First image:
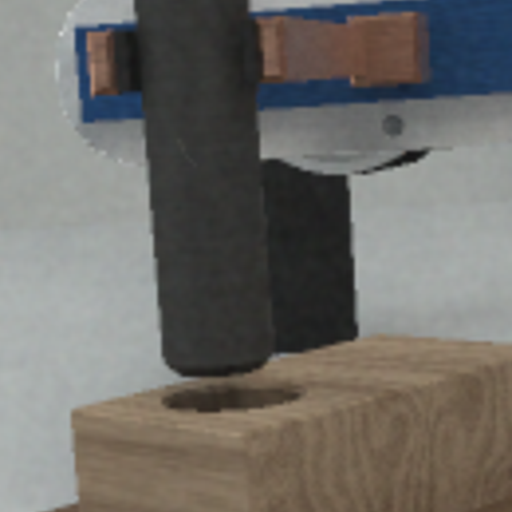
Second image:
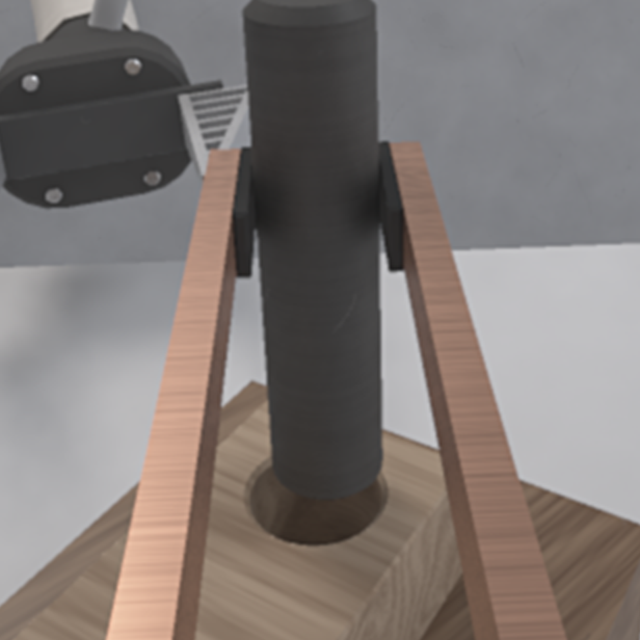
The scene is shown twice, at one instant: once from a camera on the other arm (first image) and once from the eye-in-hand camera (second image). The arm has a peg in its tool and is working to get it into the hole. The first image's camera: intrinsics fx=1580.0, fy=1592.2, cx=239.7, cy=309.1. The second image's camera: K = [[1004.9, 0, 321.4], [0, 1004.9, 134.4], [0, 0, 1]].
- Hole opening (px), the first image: (234, 396)
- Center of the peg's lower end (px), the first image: (219, 369)
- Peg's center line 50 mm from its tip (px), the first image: (196, 54)
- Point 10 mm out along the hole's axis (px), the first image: (229, 334)
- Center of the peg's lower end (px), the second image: (327, 469)
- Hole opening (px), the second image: (315, 491)
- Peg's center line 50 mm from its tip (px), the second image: (316, 191)
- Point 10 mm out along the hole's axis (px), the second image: (313, 442)
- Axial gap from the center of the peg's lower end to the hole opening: 4 mm
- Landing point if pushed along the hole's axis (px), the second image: (328, 491)
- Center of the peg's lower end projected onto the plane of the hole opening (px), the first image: (221, 396)
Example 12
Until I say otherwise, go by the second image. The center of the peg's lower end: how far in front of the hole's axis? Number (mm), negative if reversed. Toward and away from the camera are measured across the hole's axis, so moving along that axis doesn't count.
0
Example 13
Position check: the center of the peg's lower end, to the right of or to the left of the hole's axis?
Right
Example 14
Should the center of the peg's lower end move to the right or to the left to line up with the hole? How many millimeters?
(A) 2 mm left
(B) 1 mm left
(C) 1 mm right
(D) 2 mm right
A
